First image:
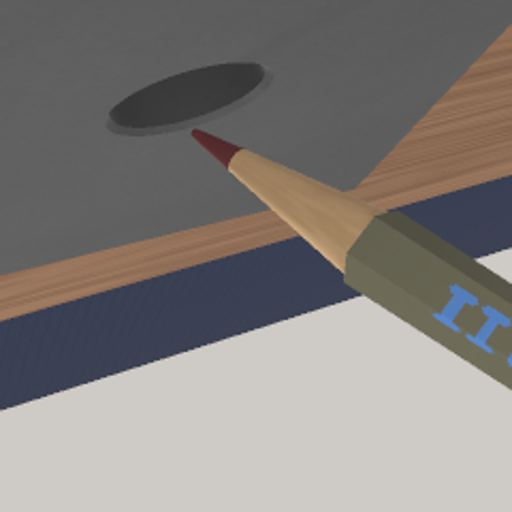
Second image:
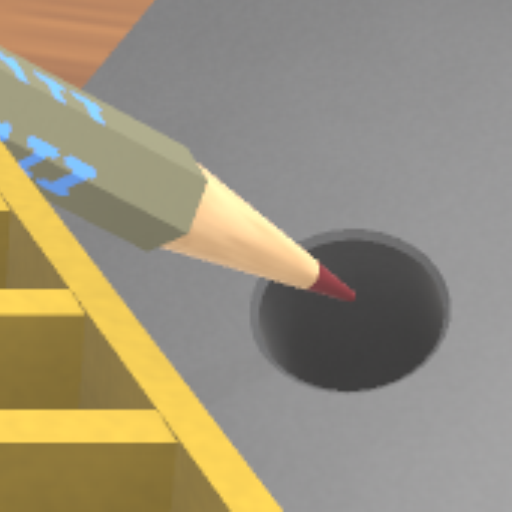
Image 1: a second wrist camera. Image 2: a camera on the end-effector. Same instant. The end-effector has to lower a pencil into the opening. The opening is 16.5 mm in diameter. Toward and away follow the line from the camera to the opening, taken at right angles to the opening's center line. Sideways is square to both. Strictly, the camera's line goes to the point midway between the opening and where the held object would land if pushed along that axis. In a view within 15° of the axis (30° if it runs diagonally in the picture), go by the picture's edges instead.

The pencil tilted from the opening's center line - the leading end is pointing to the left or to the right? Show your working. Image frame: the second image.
Leading end at [351, 296]
30 mm back along its center line: [102, 165]
If it were straight, that would be at [279, 75]
The difference has a component of 197.7 px to the left
At about 12.11 px/mm, that's 197.7 / 12.11 = 16.3 mm
Its back end leans asin(16.3 / 30) = 33° that way, so its leading end points to the right
=> Right
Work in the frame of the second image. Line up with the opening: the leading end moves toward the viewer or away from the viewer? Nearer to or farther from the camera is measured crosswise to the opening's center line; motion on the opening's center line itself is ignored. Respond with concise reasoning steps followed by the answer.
The second image: leading end at [351, 296], opening at [348, 308]
The first image: leading end at [193, 132], opening at [191, 100]
Let g be the gap along the axis, d the offset away from the second image's camera, and s the offset to the right in the second image
s ≈ 0.6 mm
In the second image it looks 0.9 mm out along the axis: 0.6 g + 0.8 d = 0.9
In the first image it looks 3.1 mm out along the axis: 0.95 g + 0.29 d + 0.12 s = 3.1
Solving: g = 3.7 mm, d = -1.6 mm
=> Away
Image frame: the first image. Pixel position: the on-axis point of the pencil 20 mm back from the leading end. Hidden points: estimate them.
[351, 233]
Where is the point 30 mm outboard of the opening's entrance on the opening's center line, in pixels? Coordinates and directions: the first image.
[311, 353]
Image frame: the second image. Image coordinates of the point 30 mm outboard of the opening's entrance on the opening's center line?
[277, 93]
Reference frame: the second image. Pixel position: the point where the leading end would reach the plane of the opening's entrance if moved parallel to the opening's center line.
[359, 321]
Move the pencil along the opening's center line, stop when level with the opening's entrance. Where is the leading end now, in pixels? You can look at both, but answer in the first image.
[178, 100]
